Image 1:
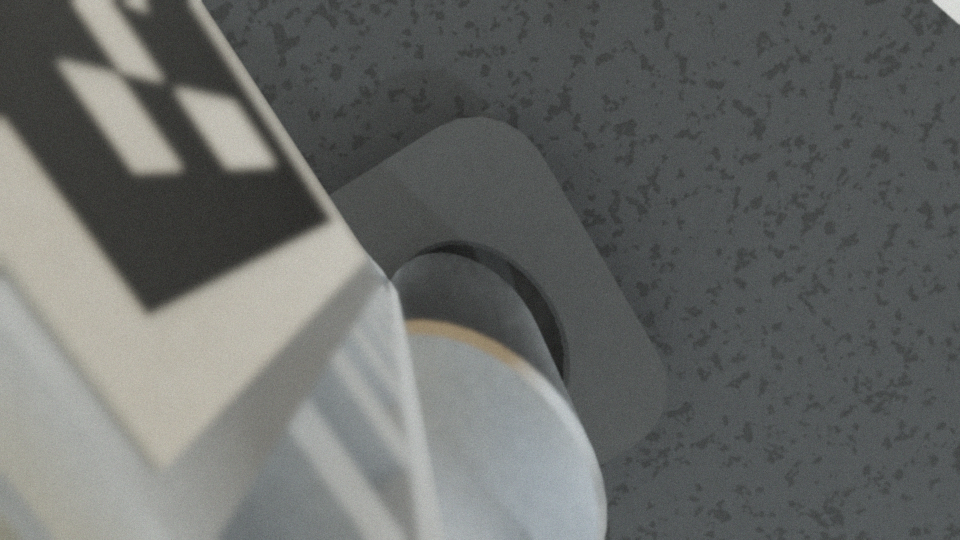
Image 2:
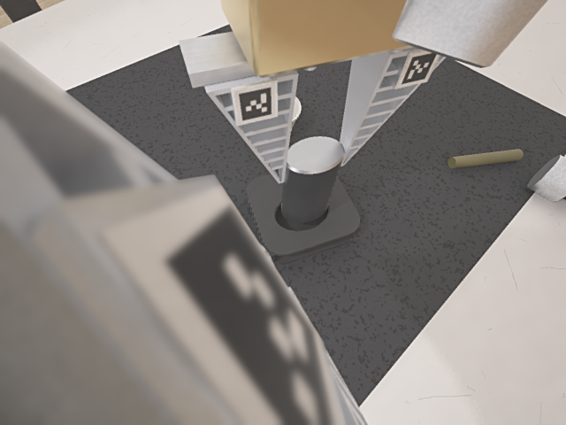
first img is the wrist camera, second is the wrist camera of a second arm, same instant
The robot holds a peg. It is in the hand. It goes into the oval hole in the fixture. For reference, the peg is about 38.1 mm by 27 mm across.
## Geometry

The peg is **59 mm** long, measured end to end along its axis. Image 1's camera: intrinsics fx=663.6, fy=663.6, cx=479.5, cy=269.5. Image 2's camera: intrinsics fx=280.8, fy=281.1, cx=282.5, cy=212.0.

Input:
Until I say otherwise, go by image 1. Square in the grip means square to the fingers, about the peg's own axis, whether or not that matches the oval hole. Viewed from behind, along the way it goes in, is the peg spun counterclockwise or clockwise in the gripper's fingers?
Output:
counterclockwise
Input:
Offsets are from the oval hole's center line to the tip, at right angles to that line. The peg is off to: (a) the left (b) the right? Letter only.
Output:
a
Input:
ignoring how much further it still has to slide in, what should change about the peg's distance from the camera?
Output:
make it farther
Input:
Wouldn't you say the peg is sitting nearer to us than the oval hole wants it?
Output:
Yes
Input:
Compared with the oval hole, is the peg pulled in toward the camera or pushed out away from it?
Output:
Pulled in
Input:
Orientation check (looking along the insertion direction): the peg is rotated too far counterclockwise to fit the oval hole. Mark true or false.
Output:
True
